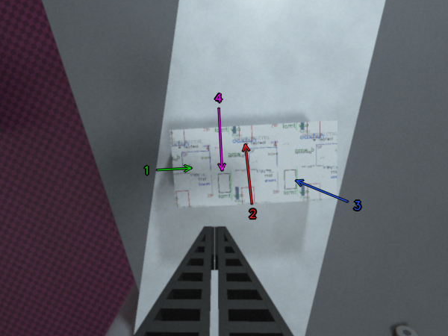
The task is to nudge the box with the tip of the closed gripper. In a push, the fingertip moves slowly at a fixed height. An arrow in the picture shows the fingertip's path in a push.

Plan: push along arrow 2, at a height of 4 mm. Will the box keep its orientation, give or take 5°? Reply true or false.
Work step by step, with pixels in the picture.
The push goes from (251, 203) to (245, 144).
In the picture, it goes mostly up.
The center of mass is at (250, 162).
The push's line passes through the center of mass.
Pushing up, through the center of mass, slides it with almost no turn.
Answer: true
